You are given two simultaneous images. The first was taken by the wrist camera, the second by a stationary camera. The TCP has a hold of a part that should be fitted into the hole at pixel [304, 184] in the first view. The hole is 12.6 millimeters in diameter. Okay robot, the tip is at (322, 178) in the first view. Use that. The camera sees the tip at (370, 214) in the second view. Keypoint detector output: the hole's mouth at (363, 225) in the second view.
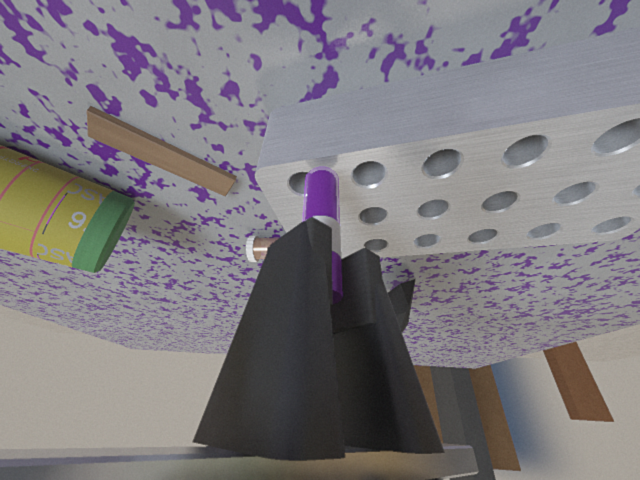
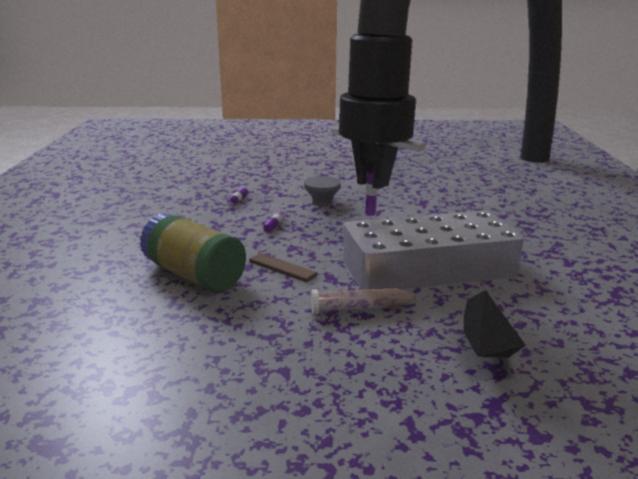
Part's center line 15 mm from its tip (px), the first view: (321, 209)
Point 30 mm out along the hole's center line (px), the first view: (297, 247)
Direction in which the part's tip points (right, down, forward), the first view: [0.04, -0.82, 0.57]
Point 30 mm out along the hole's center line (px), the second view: (364, 196)
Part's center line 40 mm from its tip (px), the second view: (372, 176)
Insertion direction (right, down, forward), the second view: [0.00, 0.92, 0.40]
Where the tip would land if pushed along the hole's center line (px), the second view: (370, 221)
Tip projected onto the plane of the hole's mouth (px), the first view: (322, 165)

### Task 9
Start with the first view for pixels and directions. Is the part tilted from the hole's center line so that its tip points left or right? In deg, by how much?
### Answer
Left, 1°

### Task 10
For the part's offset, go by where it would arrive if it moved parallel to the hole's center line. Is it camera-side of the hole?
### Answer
Yes.

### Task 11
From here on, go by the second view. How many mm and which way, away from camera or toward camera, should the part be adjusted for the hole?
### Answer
11 mm toward the camera.
